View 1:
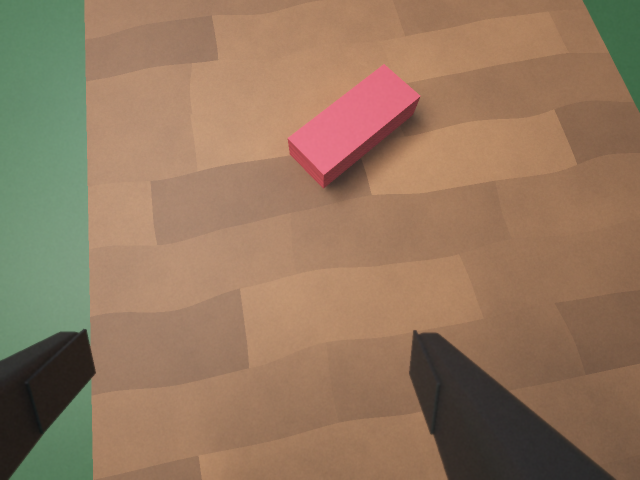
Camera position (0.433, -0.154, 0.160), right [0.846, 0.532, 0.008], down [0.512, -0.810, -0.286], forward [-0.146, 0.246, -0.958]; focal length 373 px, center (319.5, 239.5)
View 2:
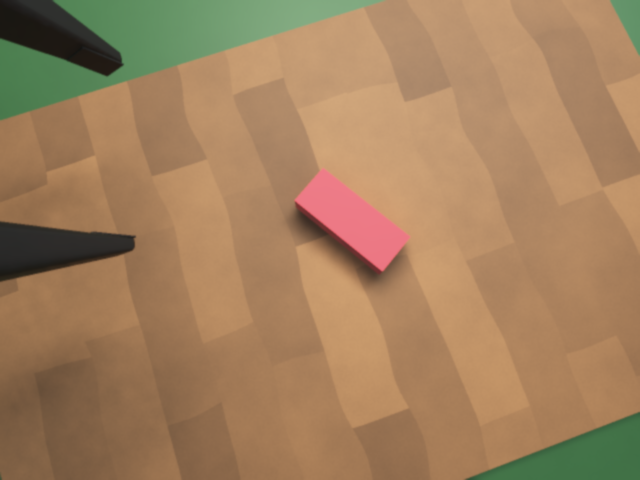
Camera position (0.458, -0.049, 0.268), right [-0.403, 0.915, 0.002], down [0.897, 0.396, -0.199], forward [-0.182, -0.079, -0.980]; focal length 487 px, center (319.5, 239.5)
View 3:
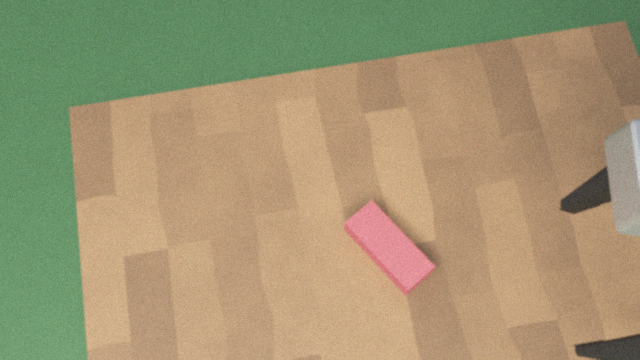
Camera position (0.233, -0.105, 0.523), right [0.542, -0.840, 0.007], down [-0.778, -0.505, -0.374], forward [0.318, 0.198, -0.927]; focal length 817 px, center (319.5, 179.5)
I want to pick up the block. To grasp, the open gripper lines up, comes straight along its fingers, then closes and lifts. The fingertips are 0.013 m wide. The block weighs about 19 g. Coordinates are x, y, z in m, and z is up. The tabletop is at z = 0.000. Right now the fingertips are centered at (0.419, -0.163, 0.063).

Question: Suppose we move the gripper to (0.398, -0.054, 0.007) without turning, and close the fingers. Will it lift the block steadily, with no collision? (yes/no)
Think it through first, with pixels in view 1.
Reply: Open fingertips: (283, 122) and (452, 123)
Their height above the table: 0.007 m
Way in: clear.
The fingers overlap it by 0.013 m from their tips.
Width at the pads: 0.041 m
Once gripped, the pads press on it head-on.
Weight: about 19 g
Center of mass: (353, 125)
The pads can hold that.
Answer: yes
